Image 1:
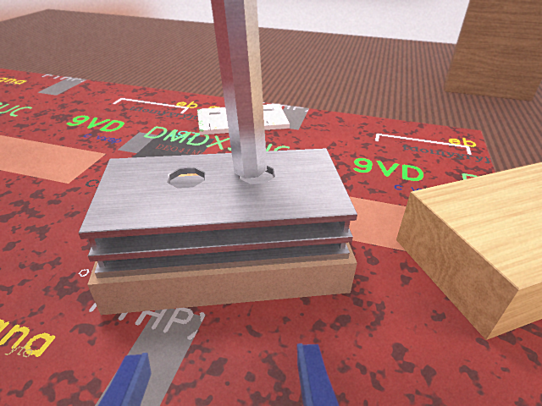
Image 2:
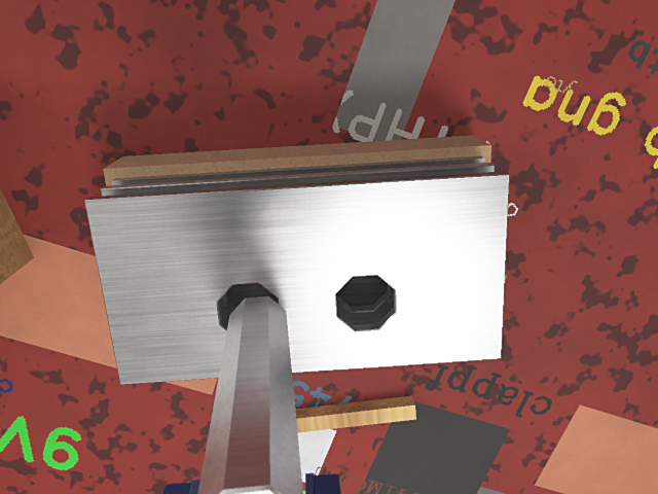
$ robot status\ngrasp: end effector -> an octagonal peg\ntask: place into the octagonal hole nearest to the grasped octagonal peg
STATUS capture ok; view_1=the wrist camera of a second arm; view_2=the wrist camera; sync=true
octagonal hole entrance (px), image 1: (256, 173)
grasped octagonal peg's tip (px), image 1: (250, 168)
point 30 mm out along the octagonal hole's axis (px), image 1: (256, 130)
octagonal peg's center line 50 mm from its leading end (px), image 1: (243, 96)
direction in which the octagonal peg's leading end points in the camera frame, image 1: [0.04, 0.72, 0.69]
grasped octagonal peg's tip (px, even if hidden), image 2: (259, 323)
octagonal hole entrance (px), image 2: (248, 311)
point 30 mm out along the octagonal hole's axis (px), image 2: (240, 351)
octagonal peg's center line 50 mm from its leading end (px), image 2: (256, 384)
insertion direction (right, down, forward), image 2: [-0.04, -0.32, 0.95]
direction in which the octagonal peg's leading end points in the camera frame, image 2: [-0.10, -0.23, 0.97]
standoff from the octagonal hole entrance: 1.3 mm
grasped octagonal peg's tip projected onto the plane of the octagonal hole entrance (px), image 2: (259, 321)
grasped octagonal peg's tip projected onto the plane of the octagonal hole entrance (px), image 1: (250, 169)

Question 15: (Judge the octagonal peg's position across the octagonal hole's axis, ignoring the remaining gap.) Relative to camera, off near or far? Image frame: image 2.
Far

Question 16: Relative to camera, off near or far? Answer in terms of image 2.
Far

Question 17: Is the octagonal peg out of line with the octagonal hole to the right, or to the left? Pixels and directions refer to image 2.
right

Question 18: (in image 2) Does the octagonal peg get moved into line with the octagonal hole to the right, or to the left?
left

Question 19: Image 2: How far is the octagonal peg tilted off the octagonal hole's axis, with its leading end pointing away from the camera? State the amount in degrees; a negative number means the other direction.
6

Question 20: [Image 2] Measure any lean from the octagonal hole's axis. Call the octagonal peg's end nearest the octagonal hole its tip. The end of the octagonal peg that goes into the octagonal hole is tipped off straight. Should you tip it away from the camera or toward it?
toward

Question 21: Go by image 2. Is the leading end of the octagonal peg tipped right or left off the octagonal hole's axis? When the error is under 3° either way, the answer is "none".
none
